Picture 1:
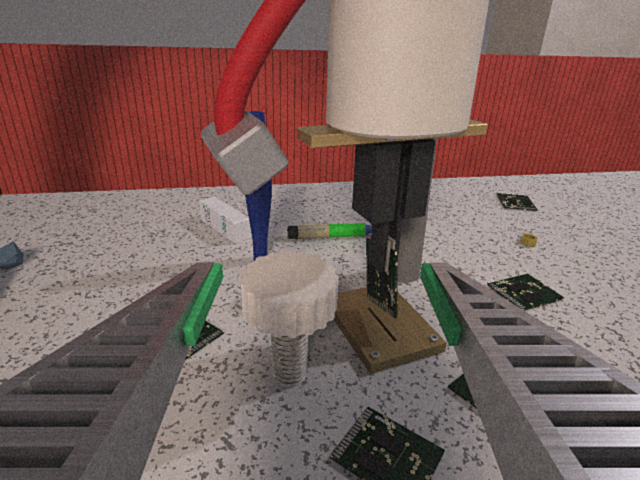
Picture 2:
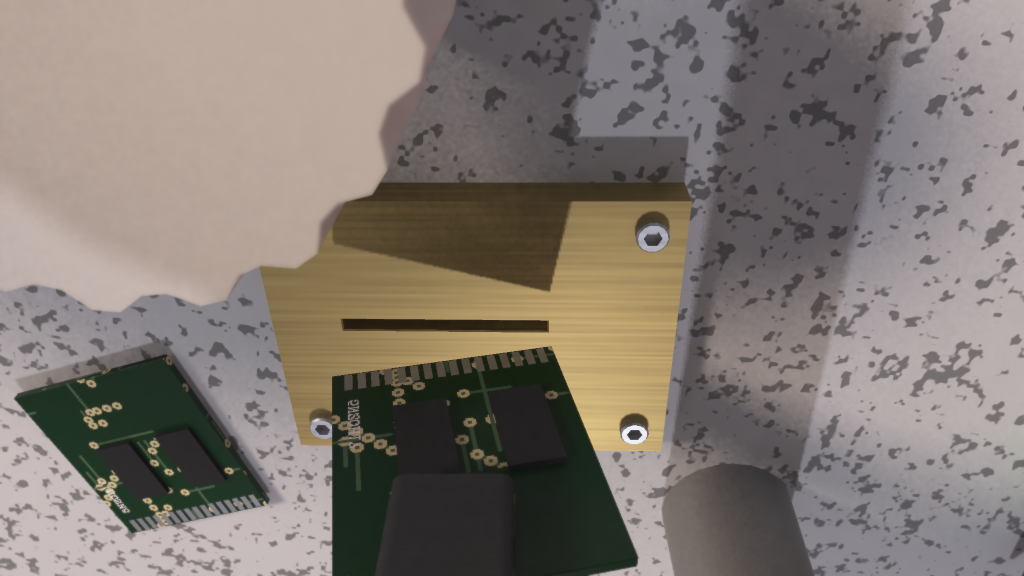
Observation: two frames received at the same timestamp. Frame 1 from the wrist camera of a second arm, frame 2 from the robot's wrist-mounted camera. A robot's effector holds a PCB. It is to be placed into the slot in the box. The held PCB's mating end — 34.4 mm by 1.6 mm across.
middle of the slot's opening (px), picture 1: (381, 323)
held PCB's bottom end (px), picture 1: (381, 307)
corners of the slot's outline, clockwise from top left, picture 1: (366, 307), (369, 306), (397, 340), (394, 341)
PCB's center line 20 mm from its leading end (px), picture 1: (381, 277)
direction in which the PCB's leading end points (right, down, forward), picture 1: [0.04, 0.97, 0.24]
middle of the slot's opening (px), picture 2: (444, 325)
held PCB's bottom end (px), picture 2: (444, 364)
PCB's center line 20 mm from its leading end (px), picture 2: (463, 455)
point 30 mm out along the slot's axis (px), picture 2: (418, 452)
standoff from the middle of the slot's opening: 11 mm
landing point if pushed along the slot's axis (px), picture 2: (452, 324)
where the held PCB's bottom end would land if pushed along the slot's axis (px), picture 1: (379, 322)

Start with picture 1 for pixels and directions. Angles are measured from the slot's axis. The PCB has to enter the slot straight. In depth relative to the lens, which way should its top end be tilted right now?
Toward the lens

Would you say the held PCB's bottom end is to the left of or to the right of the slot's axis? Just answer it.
left

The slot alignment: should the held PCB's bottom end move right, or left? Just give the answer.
right

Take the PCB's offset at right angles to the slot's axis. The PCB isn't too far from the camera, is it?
Yes, it is.

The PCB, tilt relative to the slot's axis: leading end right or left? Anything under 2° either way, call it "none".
right

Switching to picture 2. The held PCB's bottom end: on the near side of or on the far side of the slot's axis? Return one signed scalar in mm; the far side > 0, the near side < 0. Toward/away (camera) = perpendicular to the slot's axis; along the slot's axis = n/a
-1
